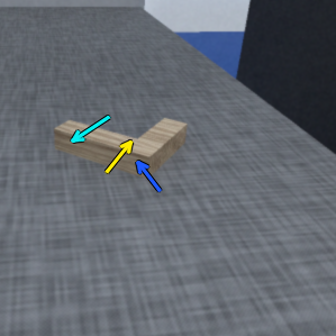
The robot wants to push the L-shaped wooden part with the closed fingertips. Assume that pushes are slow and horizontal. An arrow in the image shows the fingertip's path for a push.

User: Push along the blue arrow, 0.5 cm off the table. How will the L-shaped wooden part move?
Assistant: It slides along with almost no turn.

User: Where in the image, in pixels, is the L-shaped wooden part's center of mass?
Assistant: (127, 145)

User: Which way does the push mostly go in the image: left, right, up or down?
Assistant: up
